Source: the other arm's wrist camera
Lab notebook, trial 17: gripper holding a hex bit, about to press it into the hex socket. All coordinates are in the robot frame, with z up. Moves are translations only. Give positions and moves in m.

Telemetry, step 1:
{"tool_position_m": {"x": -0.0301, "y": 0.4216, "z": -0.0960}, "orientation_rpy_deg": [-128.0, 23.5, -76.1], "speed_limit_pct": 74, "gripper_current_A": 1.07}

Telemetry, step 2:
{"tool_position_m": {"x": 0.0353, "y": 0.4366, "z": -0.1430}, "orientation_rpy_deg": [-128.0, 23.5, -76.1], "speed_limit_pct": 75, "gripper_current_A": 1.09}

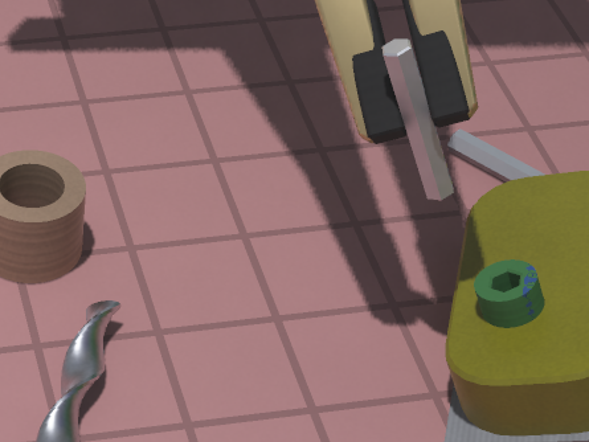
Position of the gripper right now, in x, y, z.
{"x": 0.0353, "y": 0.4366, "z": -0.1430}
